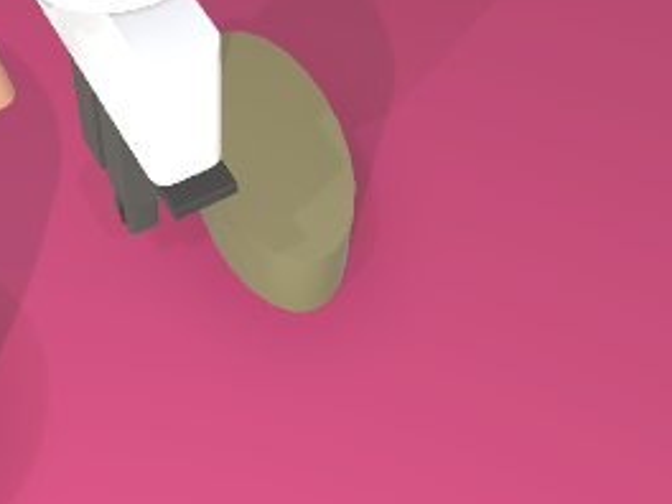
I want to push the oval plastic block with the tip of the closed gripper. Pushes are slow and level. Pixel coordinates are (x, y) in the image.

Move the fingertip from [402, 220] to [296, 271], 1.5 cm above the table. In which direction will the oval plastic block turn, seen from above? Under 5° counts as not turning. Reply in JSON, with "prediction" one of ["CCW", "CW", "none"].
{"prediction": "CW"}
